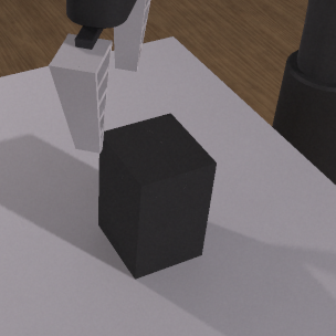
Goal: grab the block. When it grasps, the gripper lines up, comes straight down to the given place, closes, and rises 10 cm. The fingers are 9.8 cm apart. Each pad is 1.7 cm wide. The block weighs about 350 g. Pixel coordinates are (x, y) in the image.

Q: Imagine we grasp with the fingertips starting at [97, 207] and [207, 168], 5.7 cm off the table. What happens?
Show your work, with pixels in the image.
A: Way in: clear.
The fingers overlap it by 3.8 cm from their tips.
Width at the pads: 6.1 cm
Once gripped, the pads press on it head-on.
Weight: about 350 g
Center of mass: [152, 196], 0.2 cm horizontally from the middle of where it's gripped
The pads can hold that.
Answer: It's held firmly, and lifts cleanly.
